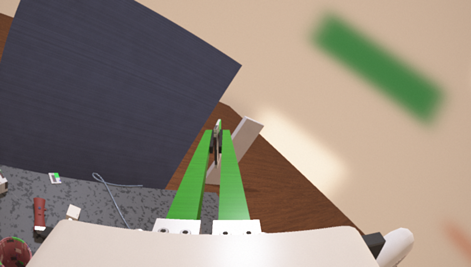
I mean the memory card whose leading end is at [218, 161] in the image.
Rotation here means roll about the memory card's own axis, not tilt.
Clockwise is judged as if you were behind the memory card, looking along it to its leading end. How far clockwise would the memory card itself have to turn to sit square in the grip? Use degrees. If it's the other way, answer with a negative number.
-6
